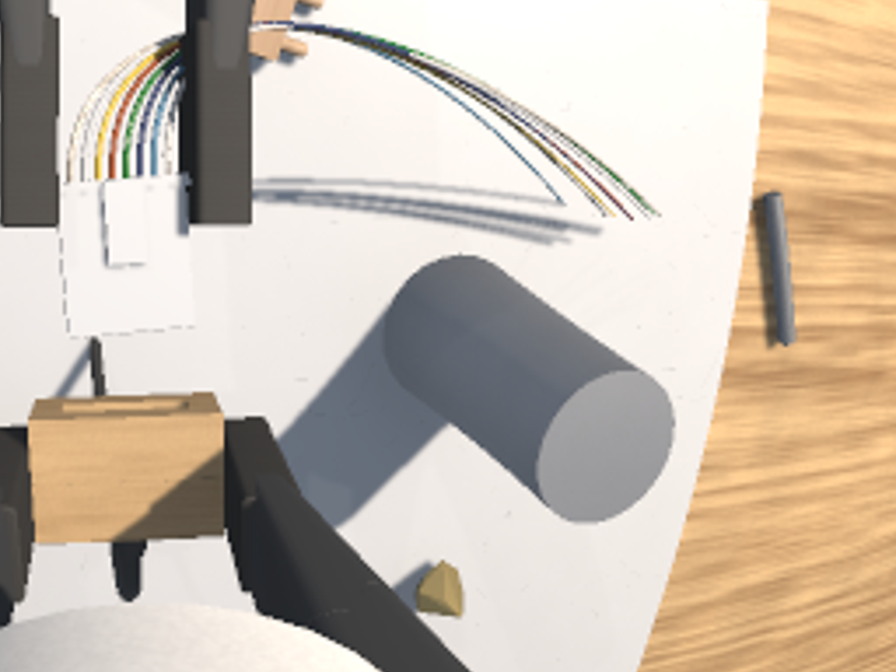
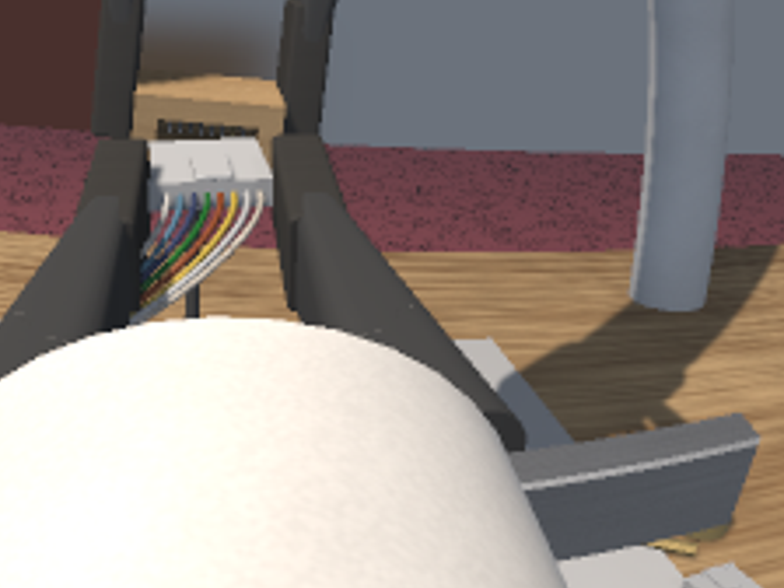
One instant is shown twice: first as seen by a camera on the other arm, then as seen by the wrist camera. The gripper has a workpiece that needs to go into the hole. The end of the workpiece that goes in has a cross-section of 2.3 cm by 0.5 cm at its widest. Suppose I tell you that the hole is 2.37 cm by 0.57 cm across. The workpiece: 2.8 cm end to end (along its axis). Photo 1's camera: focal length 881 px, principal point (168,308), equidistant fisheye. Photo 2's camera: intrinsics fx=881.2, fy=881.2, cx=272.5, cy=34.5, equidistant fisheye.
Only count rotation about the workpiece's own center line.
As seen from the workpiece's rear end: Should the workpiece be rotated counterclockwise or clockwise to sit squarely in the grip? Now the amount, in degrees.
0 degrees
